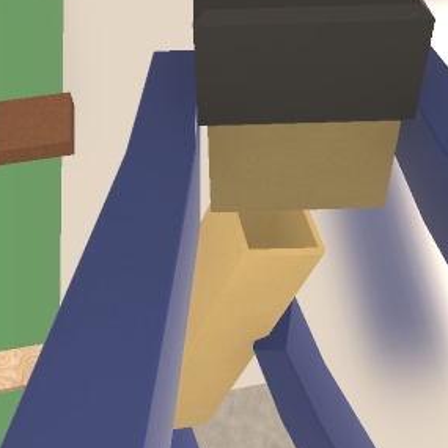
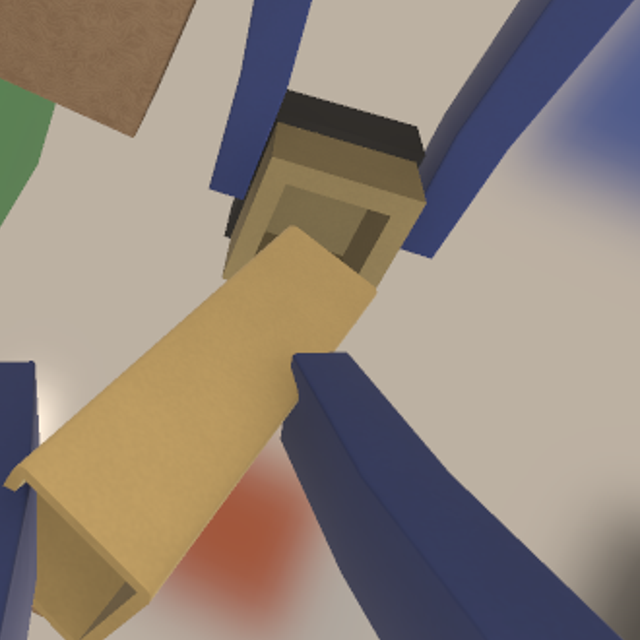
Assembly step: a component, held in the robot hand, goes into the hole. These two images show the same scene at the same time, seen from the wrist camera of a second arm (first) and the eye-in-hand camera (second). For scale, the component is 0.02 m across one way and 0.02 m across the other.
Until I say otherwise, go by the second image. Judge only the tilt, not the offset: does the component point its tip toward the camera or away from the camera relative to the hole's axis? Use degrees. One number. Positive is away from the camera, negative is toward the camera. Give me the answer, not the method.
7
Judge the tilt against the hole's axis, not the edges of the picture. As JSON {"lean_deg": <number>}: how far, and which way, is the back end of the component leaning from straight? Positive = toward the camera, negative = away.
{"lean_deg": 7}
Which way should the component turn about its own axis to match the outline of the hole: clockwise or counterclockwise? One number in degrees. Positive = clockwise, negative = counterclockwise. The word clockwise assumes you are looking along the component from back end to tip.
-13
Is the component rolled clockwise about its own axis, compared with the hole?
Yes
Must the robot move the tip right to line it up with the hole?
Yes
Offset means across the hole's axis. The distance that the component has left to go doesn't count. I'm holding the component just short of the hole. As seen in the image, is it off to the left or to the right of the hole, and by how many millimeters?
To the left, 2 mm
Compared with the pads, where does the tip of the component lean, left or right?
Right
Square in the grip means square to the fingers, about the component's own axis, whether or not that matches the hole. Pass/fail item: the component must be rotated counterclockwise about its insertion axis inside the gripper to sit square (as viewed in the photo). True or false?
True
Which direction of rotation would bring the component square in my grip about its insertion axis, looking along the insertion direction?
Counterclockwise
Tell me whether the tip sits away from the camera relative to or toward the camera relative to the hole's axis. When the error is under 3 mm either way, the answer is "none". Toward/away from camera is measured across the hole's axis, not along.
none
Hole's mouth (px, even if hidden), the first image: (286, 146)
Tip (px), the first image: (272, 214)
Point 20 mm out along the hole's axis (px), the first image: (282, 211)
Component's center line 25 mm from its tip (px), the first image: (234, 278)
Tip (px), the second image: (302, 291)
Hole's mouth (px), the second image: (316, 243)
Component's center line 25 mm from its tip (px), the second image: (249, 349)
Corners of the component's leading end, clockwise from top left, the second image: (291, 222), (380, 291), (313, 357), (234, 292)
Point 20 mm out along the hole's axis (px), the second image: (314, 292)
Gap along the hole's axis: 21 mm
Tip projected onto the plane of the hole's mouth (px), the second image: (305, 241)
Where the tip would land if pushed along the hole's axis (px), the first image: (275, 145)
